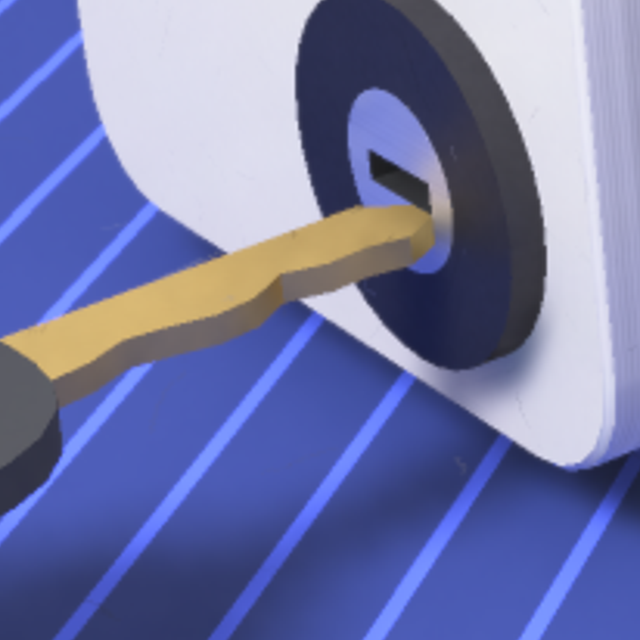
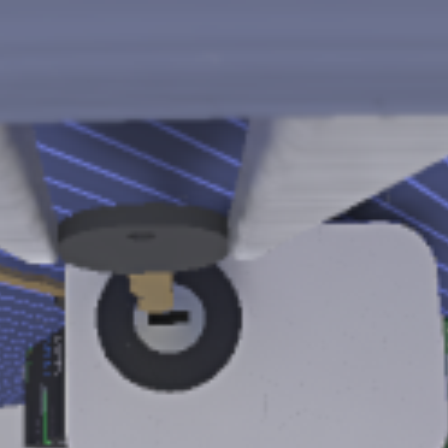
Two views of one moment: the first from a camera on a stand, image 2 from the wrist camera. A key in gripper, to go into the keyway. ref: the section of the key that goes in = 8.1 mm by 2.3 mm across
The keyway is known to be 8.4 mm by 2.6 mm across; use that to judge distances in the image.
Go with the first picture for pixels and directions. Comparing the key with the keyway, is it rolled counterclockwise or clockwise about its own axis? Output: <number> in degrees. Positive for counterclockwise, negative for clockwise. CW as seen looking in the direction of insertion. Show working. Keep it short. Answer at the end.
Across its tip, its midline runs from (422, 210) to (425, 239)
Matched to the keyway, that would run from (422, 210) to (425, 239)
So it's rolled about 0°
Answer: 0

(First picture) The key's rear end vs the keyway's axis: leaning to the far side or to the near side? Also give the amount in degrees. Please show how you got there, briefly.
If it were straight, the key would be seen about 64° from end-on
It's seen about 62° from end-on
Its rear end leans 64 - 62 = 2° to the near side, so its tip points to the far side
Answer: 2° to the near side

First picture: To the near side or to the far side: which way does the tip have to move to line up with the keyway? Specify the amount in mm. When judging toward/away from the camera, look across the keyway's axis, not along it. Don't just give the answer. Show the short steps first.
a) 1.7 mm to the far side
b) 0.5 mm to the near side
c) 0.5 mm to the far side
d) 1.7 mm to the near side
The first picture: tip at (424, 224), keyway at (400, 181)
The second picture: tip at (152, 306), keyway at (169, 318)
Let g be the gap along the axis, d the offset away from the first picture's camera, and s the offset downward in the first picture
s ≈ 3.5 mm
In the first picture it looks -0.6 mm out along the axis: 0.9 g + 0.44 d = -0.6
In the second picture it looks -3.4 mm across the axis (right is positive): 0.82 d - 0.57 s = -3.4
Solving: g = 0.2 mm, d = -1.7 mm
Answer: a

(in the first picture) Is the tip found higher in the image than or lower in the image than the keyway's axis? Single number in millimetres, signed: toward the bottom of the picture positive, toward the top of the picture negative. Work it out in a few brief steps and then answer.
Tip at (424, 224), keyway at (400, 181)
Gap along the axis ≈ 0.2 mm
Pushed straight in, it lands at (426, 224)
Its miss has a component of 48.9 px toward the bottom of the picture
Scale that way ≈ 13.85 px/mm
Offset = 48.9 / 13.85 = 3.5 mm
Answer: 3.5
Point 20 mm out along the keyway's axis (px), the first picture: (152, 268)
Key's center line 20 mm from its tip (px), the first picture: (181, 316)
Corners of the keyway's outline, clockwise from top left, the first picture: (367, 147), (429, 183), (432, 216), (371, 179)
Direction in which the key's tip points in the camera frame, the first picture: [0.74, -0.31, 0.60]
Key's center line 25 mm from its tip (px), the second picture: (148, 274)
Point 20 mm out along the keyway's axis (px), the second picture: (171, 293)
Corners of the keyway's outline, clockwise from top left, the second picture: (147, 312), (190, 311), (190, 323), (148, 324)
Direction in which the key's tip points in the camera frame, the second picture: [0.05, 0.30, 0.95]
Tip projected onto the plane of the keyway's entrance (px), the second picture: (152, 307)

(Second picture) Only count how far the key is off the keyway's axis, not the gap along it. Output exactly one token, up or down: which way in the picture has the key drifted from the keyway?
up
